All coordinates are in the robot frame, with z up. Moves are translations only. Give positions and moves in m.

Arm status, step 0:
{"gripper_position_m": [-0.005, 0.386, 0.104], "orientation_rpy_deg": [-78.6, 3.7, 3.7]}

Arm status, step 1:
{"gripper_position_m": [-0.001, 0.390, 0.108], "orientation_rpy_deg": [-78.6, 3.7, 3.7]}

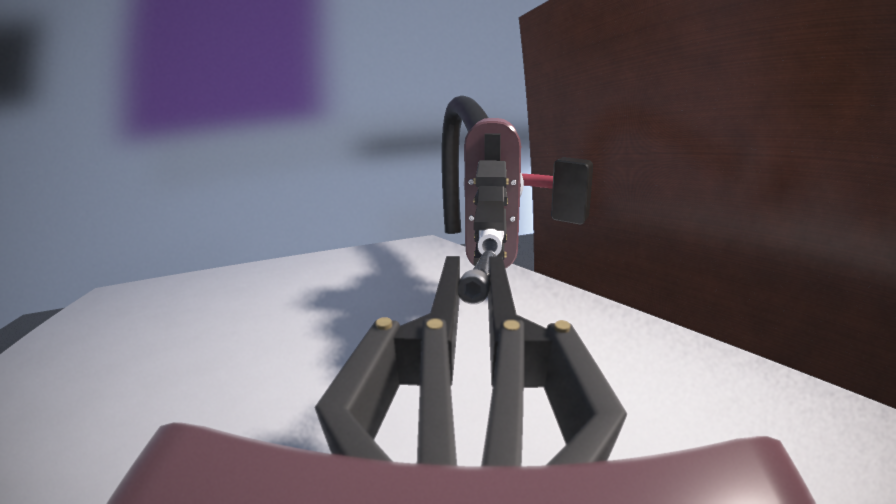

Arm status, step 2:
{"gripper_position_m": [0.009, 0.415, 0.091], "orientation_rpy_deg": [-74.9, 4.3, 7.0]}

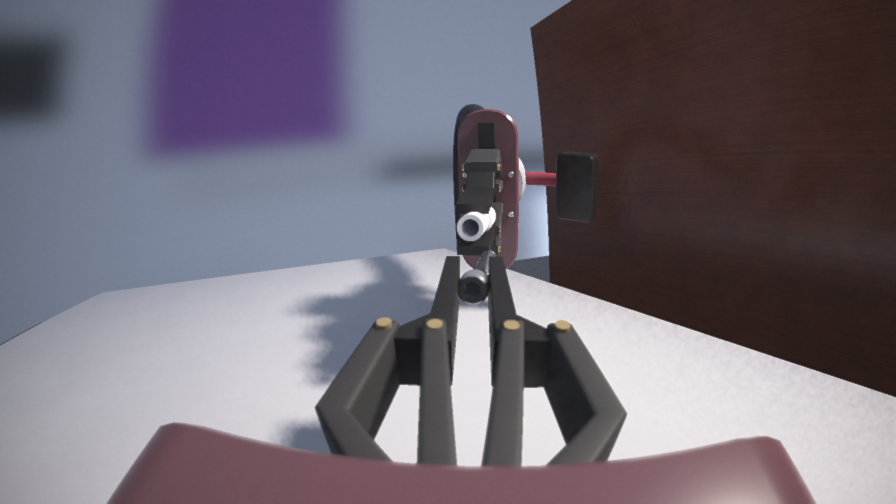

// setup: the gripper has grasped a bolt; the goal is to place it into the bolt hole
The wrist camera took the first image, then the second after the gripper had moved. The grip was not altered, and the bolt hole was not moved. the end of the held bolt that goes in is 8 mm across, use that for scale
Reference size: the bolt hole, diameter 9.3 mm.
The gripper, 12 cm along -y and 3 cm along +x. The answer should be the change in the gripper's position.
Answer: [0.030, -0.120, 0.000]
